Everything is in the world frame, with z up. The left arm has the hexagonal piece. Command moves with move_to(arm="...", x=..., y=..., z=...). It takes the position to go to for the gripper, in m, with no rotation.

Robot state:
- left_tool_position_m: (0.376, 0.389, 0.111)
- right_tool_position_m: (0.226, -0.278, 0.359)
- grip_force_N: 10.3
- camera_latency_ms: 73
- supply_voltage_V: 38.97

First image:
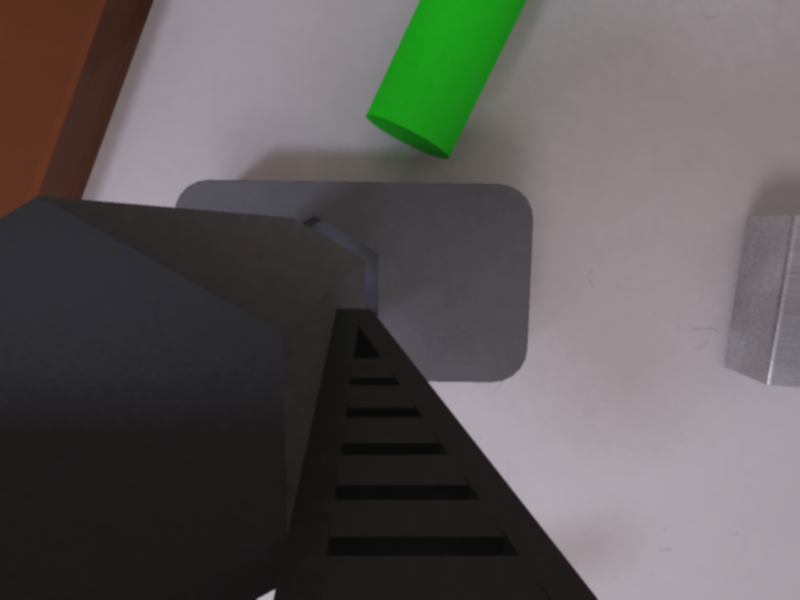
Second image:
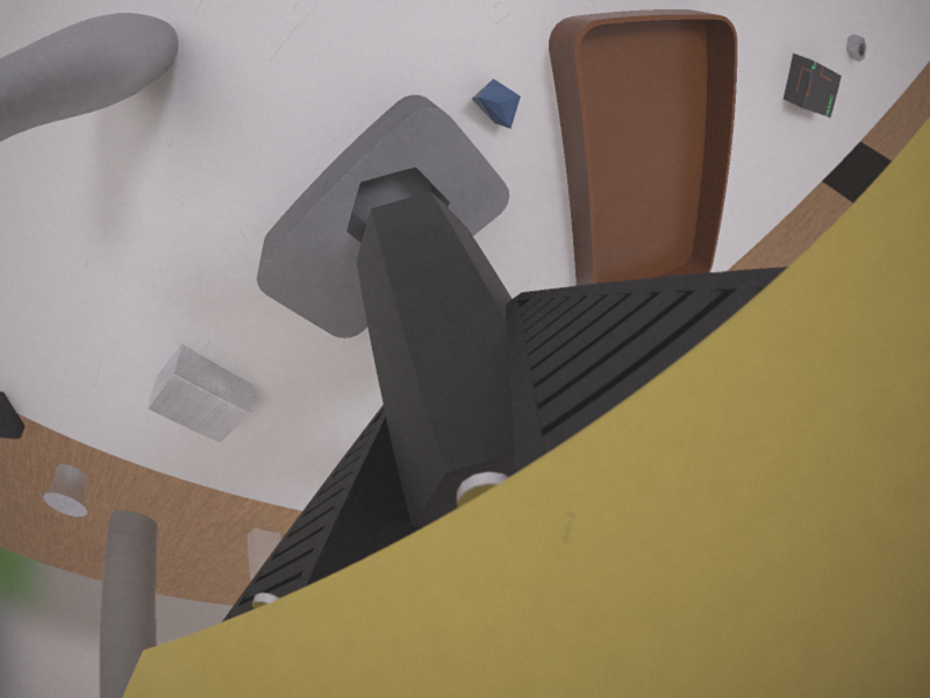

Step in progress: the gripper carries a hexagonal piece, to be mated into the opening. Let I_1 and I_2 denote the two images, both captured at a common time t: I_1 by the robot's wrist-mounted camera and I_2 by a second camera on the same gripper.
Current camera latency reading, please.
73 ms

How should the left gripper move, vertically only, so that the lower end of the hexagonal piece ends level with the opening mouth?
move_to(arm="left", x=0.376, y=0.389, z=0.087)

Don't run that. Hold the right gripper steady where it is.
move_to(arm="right", x=0.226, y=-0.278, z=0.359)
